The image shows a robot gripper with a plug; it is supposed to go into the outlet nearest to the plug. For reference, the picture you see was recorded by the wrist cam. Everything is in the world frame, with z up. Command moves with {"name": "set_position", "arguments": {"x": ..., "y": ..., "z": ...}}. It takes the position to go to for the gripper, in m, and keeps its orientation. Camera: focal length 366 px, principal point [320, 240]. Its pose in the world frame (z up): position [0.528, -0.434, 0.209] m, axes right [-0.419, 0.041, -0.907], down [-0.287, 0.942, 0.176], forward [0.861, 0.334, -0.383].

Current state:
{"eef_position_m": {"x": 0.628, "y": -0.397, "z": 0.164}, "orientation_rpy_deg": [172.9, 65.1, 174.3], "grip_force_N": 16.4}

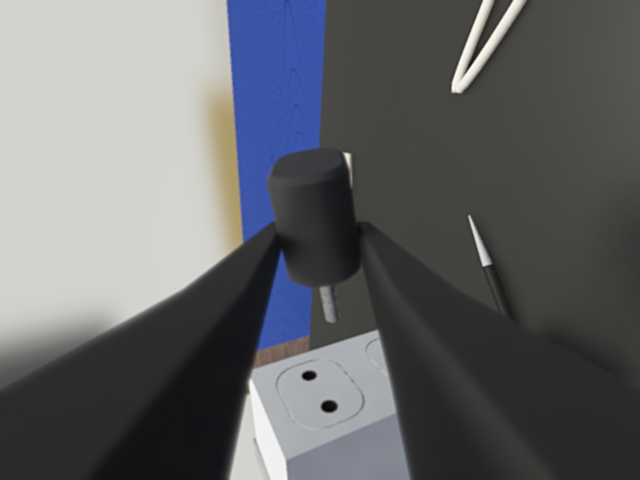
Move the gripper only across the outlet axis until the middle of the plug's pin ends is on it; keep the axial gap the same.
{"name": "set_position", "arguments": {"x": 0.639, "y": -0.397, "z": 0.166}}
